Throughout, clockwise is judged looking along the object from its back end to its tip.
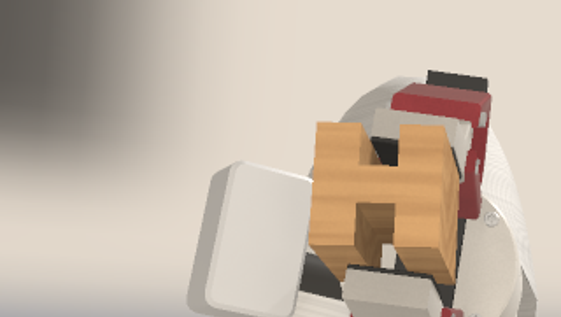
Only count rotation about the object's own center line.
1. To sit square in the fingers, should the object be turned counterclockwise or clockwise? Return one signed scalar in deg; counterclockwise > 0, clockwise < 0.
6
